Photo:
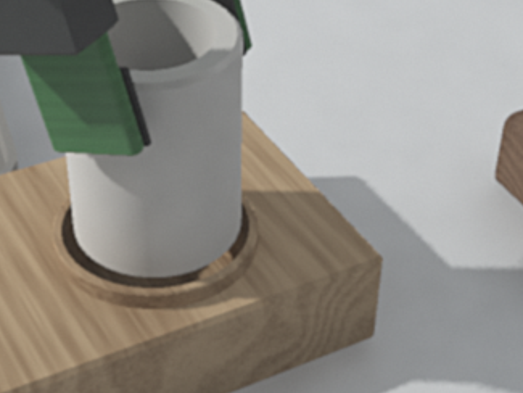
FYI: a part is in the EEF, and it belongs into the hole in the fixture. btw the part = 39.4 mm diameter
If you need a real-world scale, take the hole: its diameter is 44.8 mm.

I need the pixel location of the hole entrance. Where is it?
[155, 224]

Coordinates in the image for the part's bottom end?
[157, 219]

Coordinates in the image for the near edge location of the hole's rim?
[157, 288]

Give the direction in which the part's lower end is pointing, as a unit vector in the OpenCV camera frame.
[-0.03, 0.77, 0.63]

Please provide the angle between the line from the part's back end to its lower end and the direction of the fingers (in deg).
18°

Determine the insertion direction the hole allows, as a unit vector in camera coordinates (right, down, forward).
[-0.03, 0.80, 0.61]

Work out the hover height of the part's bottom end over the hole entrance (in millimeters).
1.9 mm

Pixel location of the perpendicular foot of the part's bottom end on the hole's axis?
[155, 218]

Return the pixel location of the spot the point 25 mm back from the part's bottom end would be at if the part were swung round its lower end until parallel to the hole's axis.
[154, 133]

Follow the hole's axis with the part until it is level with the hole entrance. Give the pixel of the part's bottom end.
[158, 225]

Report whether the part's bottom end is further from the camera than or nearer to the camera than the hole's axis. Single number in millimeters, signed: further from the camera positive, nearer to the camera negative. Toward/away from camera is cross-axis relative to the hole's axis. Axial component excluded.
-0.3

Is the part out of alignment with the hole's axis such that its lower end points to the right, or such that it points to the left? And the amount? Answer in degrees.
right, 1°

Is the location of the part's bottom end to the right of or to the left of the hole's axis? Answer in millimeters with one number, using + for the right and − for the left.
0.5

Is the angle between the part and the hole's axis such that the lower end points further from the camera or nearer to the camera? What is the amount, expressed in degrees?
further, 2°

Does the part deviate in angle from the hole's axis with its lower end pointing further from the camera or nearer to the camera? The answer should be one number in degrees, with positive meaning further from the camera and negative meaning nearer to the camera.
2
